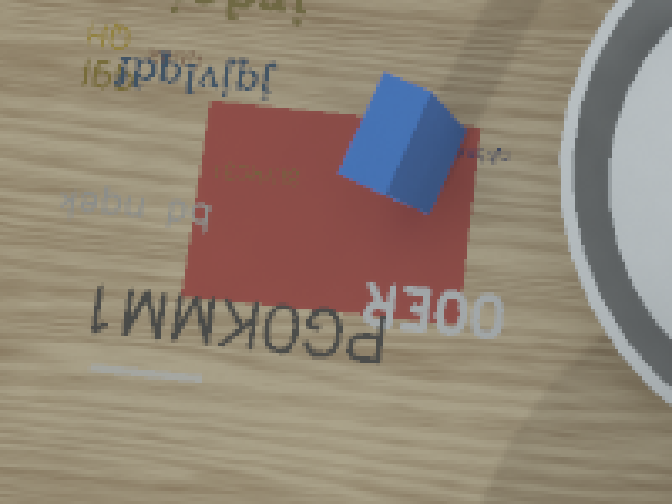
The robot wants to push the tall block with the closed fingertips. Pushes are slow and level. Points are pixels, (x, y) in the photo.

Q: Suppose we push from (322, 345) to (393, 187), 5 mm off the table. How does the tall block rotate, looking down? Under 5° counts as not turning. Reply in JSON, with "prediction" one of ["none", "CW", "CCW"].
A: {"prediction": "CW"}

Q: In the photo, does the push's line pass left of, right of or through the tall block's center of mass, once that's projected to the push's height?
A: Left of it

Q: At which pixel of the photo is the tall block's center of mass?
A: (408, 149)
